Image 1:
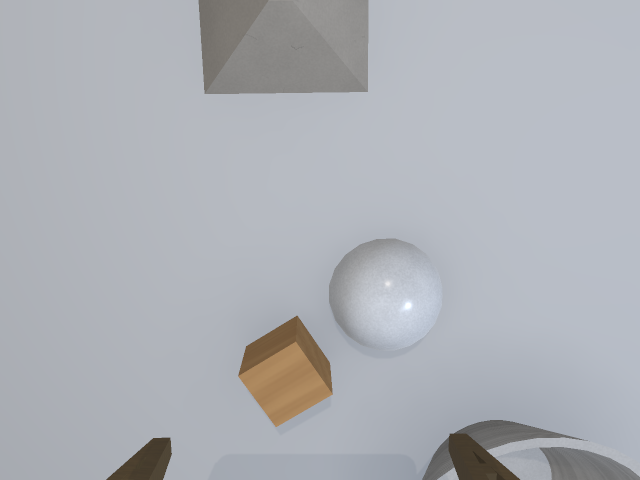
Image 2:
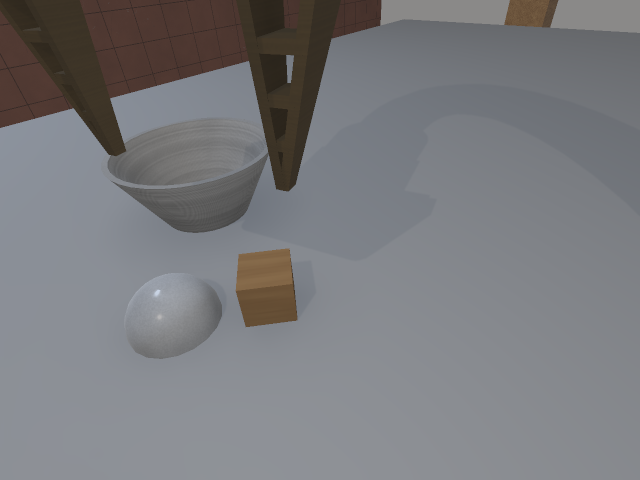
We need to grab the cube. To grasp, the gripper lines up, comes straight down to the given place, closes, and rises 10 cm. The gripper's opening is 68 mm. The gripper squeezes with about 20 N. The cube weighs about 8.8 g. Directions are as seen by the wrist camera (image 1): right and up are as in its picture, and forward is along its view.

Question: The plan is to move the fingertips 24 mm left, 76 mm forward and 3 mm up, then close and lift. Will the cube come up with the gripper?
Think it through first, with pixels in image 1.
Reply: Open fingertips: (165, 360) and (339, 358)
Their height above the table: 6 mm
Way in: clear.
The fingers overlap it by 18 mm from their tips.
Width at the pads: 28 mm
Once gripped, the pads press on it about 10° from head-on.
Weight: about 8.8 g
Center of mass: (287, 369), 2 mm horizontally from the middle of where it's gripped
The pads can hold that.
Answer: Yes
